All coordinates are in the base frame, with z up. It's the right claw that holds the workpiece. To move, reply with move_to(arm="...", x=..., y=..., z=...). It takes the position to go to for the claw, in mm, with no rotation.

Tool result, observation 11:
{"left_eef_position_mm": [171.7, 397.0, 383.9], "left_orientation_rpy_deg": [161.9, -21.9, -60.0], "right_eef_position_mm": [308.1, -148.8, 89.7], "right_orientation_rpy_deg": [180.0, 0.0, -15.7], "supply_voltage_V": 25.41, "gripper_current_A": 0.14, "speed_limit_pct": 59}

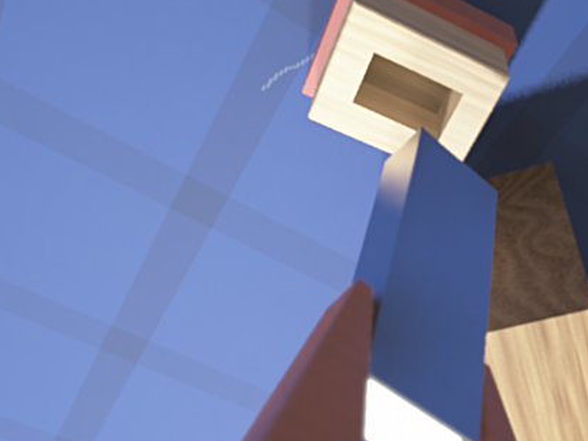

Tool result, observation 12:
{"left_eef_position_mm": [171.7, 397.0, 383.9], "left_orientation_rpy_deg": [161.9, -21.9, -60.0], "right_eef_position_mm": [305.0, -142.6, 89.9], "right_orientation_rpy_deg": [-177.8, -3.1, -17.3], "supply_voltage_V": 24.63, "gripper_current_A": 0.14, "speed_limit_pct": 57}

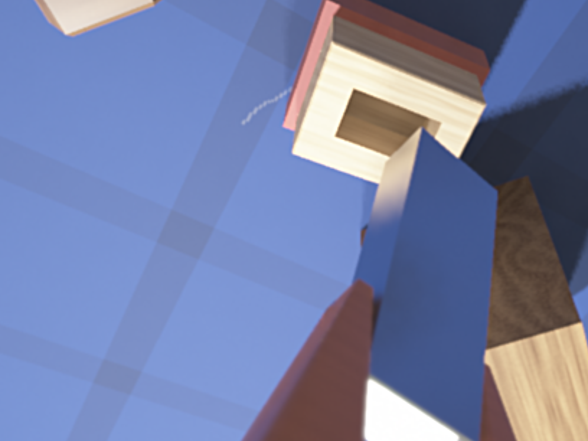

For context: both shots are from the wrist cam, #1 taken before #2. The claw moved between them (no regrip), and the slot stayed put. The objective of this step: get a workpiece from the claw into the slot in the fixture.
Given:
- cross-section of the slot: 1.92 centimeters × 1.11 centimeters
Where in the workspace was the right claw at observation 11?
[308.1, -148.8, 89.7]
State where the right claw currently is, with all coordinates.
[305.0, -142.6, 89.9]
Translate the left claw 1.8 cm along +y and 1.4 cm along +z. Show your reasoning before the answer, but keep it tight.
Now at [171.7, 397.0, 383.9]
Move by [0.0, 18.0, 14.0]
x: 171.7 + 0.0 = 171.7
y: 397.0 + 18.0 = 415.0
z: 383.9 + 14.0 = 397.9
Answer: move_to(arm="left", x=171.7, y=415.0, z=397.9)
